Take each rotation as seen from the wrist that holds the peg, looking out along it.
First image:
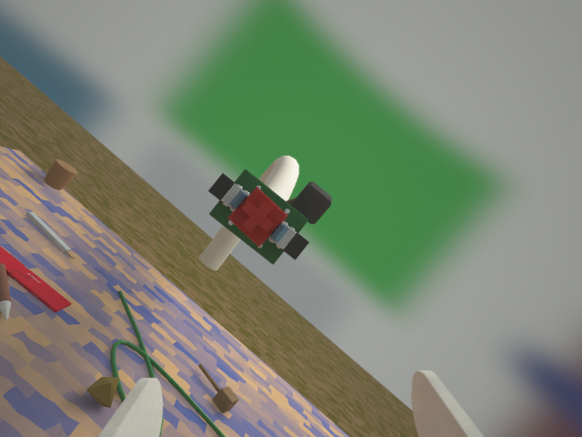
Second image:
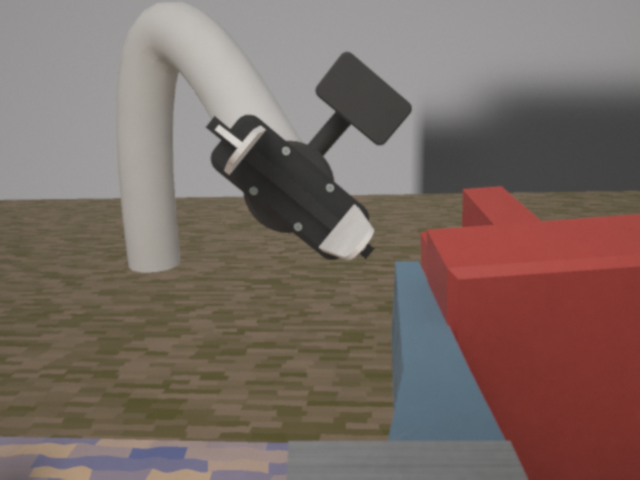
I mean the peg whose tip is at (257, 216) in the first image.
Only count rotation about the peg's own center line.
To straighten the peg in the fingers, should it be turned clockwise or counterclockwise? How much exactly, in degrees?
5° clockwise
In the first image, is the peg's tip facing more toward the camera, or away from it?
Toward
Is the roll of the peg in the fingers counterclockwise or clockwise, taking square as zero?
Counterclockwise
